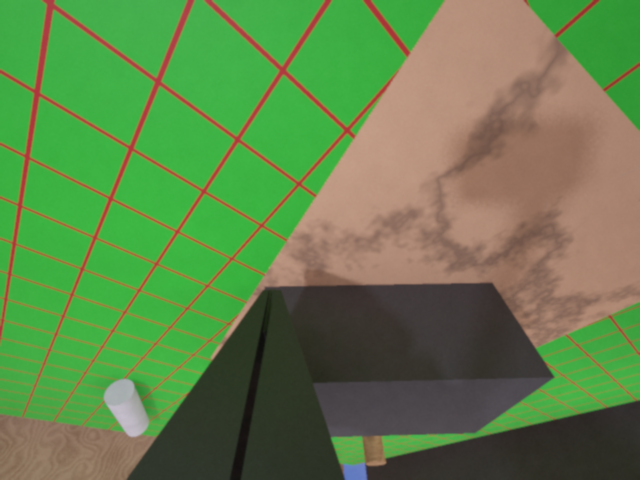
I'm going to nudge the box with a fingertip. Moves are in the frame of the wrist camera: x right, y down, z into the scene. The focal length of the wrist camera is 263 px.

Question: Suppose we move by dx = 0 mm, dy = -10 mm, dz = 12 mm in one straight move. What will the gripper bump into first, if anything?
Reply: Nothing
